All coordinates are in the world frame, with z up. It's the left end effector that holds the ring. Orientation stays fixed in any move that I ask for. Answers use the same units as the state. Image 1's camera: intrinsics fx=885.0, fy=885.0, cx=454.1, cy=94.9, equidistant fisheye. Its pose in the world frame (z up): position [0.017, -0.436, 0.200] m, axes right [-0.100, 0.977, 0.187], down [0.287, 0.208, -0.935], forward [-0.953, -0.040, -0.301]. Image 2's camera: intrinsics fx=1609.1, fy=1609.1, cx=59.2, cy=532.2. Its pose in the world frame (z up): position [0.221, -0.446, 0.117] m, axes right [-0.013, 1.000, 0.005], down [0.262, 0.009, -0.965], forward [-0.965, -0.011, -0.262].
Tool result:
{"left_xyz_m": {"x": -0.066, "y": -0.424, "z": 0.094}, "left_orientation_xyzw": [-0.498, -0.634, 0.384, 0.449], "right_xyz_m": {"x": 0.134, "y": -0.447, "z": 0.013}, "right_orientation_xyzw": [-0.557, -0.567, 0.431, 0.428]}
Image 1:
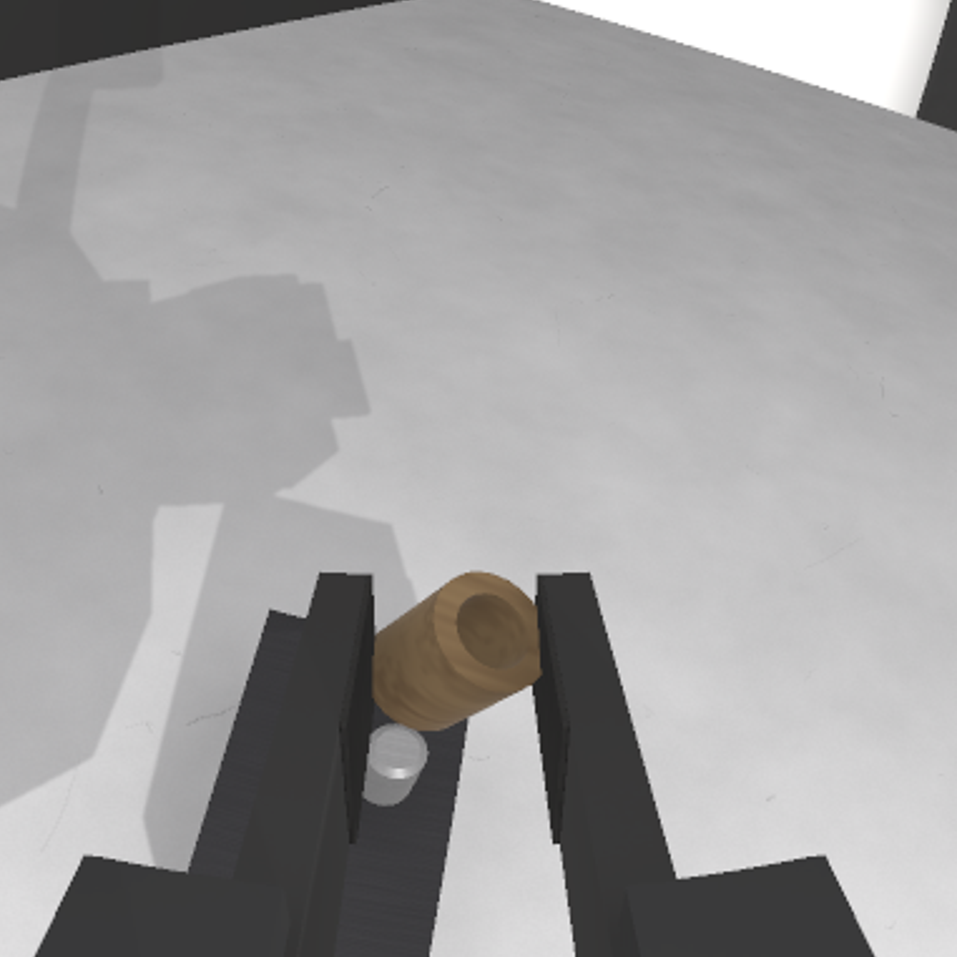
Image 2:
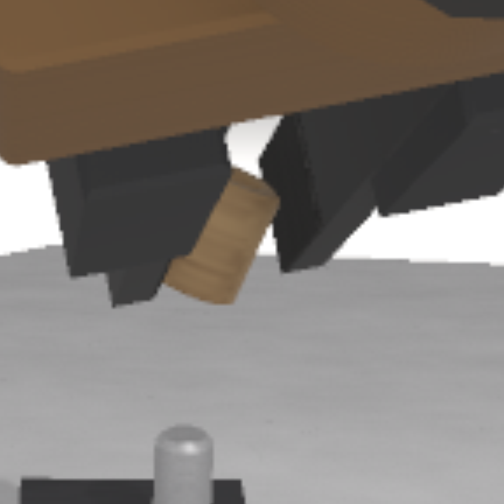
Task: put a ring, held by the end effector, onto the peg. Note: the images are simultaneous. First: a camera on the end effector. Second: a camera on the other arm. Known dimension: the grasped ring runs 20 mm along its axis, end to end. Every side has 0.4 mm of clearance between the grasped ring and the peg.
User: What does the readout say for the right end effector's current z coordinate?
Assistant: 0.013 m
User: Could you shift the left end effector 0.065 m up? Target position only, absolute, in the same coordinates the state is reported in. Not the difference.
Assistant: {"x": -0.066, "y": -0.424, "z": 0.159}
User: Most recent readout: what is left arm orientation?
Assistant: [-0.498, -0.634, 0.384, 0.449]
